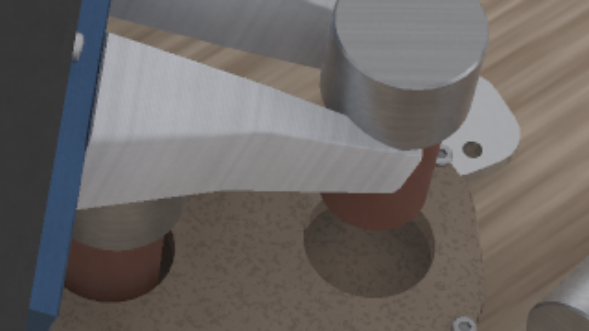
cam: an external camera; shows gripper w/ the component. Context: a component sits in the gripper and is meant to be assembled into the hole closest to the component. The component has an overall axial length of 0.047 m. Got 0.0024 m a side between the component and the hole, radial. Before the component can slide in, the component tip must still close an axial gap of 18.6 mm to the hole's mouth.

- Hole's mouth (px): (369,241)
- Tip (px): (372,184)
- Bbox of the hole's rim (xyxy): [303, 187, 435, 297]
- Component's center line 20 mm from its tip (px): (388,119)
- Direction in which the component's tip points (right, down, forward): [-0.04, 0.51, 0.86]
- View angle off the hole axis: 34°
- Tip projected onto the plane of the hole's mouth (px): (359,240)
